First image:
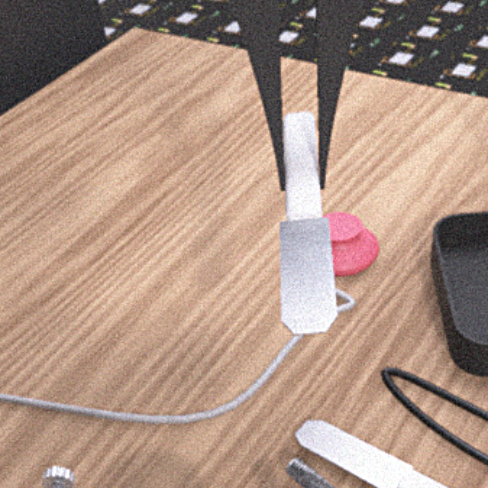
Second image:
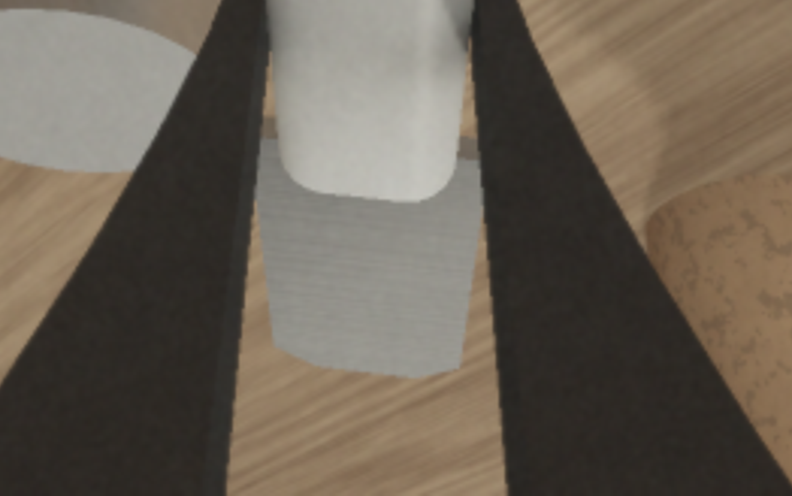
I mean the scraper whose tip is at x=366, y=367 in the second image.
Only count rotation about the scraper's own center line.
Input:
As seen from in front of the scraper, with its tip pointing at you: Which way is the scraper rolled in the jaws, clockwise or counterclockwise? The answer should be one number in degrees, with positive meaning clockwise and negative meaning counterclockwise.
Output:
-5
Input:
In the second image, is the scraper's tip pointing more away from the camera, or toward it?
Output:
away
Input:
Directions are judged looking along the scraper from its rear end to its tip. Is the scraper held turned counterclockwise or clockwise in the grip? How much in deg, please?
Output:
clockwise, 5°
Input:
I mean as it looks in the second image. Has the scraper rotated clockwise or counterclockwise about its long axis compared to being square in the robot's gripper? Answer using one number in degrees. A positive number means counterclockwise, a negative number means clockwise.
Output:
-5
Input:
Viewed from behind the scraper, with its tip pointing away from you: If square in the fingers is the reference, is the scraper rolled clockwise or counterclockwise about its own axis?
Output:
clockwise
